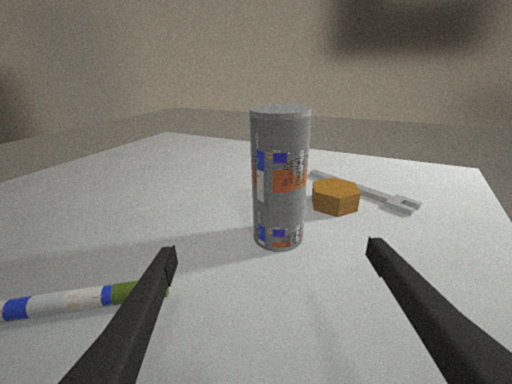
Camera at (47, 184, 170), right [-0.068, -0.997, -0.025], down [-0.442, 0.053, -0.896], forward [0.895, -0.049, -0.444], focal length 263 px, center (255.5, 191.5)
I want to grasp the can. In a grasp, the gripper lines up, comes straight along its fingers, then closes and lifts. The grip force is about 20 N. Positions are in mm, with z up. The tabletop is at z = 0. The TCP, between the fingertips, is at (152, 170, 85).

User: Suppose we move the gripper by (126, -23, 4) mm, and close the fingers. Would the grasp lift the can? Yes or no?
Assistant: Yes

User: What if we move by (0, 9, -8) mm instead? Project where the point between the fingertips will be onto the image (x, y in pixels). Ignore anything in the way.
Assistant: (255, 262)

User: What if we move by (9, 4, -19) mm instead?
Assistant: (262, 266)

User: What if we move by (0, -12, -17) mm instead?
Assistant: (294, 273)

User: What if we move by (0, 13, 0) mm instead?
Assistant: (246, 251)
